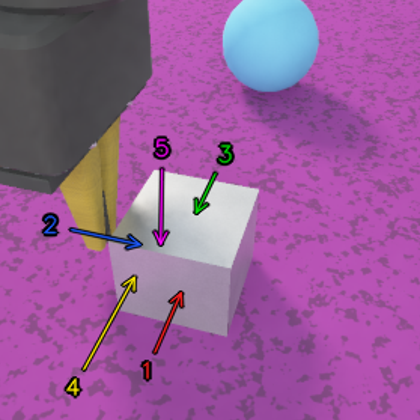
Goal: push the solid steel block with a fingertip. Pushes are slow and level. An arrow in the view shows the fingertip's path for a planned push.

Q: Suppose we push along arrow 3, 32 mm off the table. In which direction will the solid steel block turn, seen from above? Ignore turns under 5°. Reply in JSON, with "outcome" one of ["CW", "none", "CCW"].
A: {"outcome": "none"}
